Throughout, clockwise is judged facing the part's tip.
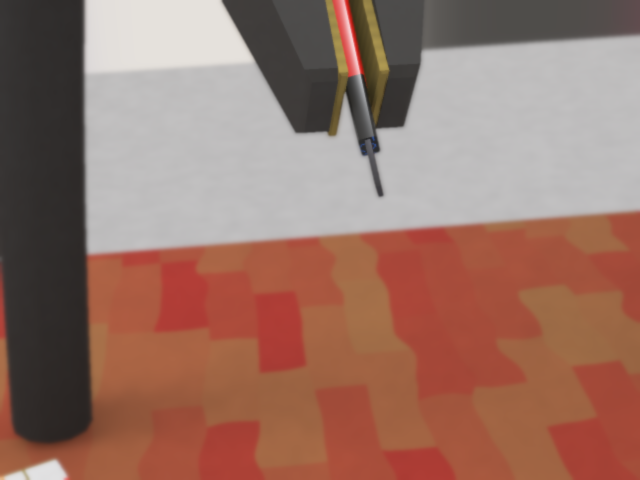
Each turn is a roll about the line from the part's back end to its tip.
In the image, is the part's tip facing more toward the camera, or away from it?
toward
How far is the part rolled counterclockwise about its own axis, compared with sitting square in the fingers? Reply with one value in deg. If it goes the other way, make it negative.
+18
